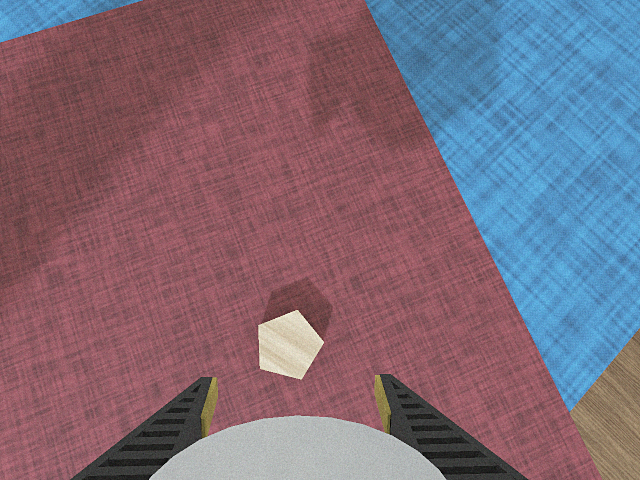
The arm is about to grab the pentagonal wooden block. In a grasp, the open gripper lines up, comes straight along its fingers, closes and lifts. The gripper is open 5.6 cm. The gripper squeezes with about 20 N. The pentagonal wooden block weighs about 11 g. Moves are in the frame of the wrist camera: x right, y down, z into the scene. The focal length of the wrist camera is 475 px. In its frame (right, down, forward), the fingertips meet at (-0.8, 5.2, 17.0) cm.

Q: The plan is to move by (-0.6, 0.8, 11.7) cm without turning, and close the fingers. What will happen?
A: It's held firmly, and lifts cleanly.

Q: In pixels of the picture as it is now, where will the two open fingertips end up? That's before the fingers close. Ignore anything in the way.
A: (250, 340) and (342, 339)

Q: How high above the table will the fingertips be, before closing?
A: 0.6 cm

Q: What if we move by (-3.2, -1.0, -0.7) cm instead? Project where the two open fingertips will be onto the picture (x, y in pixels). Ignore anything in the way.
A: (119, 364) and (284, 361)

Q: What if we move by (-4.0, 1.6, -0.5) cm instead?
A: (97, 436) and (261, 433)

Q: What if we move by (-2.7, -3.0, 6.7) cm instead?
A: (192, 284) and (305, 283)

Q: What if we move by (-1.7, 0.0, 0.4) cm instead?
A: (174, 382) and (327, 380)
